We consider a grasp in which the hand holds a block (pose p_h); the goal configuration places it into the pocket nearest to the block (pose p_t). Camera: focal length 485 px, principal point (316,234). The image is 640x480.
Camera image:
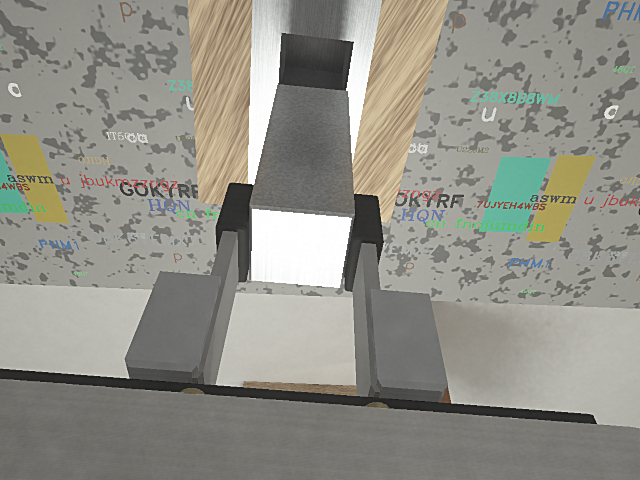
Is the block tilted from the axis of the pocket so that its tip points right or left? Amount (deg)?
0°
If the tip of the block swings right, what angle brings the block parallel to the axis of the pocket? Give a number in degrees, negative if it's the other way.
0
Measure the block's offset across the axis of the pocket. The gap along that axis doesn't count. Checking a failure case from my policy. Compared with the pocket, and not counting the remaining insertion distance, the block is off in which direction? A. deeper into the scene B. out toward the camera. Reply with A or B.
A
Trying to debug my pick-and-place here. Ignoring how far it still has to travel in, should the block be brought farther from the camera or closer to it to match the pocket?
Closer
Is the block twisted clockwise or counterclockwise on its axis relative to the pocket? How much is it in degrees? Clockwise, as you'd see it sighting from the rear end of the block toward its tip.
counterclockwise, 1°
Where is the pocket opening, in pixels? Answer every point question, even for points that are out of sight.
(313,72)
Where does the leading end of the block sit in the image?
(310,119)
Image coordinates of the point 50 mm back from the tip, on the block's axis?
(304,186)
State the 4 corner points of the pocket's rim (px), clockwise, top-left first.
(281,32), (354,41), (343,109), (277,101)
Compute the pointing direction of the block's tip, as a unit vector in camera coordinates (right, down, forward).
[0.03, -0.63, 0.77]
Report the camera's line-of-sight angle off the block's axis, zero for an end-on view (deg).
26°
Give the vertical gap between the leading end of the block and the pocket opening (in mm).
41.6 mm
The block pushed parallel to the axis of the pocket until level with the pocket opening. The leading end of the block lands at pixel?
(313,80)
